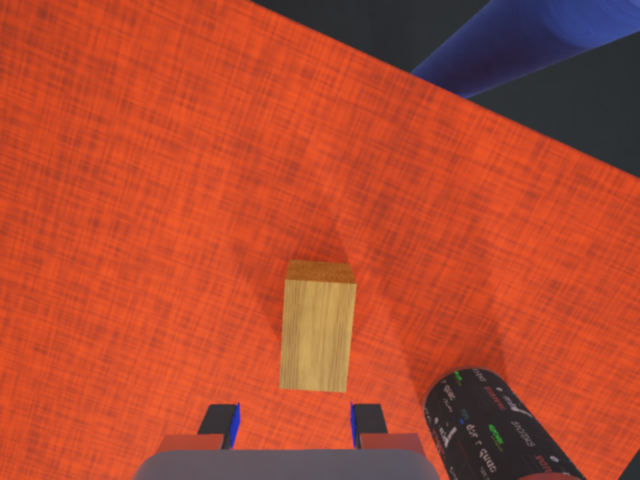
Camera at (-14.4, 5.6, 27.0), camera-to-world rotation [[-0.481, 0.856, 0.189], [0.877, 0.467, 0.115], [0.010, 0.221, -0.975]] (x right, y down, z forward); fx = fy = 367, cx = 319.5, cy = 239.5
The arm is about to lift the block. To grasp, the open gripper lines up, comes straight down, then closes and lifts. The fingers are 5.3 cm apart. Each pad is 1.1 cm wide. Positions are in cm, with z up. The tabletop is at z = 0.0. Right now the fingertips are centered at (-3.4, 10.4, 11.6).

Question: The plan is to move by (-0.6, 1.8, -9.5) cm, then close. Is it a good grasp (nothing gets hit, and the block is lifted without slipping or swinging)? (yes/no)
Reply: no

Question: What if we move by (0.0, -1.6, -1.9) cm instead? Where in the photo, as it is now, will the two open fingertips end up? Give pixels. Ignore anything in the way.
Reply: (219, 374) and (320, 374)

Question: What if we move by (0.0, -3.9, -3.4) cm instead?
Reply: (190, 341) and (285, 341)
